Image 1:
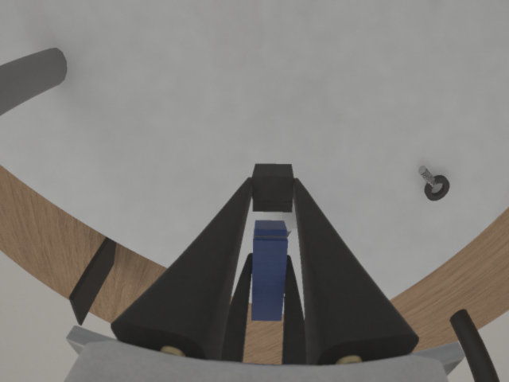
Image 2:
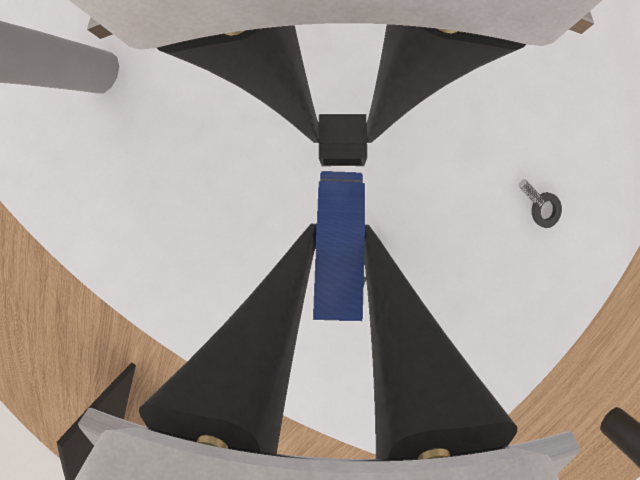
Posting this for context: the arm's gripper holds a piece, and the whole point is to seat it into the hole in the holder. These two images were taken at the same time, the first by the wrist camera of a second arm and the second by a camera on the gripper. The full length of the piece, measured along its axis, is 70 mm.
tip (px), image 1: (270, 224)
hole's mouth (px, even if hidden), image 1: (272, 203)
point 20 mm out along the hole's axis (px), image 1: (272, 228)
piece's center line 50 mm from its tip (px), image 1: (267, 289)
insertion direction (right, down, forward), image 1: [-0.02, -0.91, -0.41]
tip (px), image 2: (340, 179)
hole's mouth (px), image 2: (342, 162)
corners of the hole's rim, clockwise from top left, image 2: (322, 158), (363, 158), (361, 165), (324, 165)
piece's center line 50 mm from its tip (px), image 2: (338, 276)
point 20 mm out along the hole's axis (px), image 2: (343, 198)
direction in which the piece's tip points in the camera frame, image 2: [0.04, -0.98, 0.18]
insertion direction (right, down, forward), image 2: [0.00, -1.00, -0.06]
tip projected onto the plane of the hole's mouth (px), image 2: (340, 158)
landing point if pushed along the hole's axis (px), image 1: (270, 210)
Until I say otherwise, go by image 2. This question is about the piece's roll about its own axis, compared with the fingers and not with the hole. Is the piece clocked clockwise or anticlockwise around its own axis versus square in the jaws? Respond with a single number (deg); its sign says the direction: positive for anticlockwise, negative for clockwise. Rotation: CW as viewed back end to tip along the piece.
-3.3
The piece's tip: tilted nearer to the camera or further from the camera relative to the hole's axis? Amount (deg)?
further, 14.0 degrees
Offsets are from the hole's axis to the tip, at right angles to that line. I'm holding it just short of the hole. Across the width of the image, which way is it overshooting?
To the left.
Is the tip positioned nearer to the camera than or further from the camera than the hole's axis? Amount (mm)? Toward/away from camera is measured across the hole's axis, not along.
nearer, 10.3 mm
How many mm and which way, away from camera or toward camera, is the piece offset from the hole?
10.3 mm toward the camera.
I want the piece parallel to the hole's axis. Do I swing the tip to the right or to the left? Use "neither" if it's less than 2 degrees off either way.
neither
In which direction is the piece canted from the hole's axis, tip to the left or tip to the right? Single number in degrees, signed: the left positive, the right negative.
-1.2
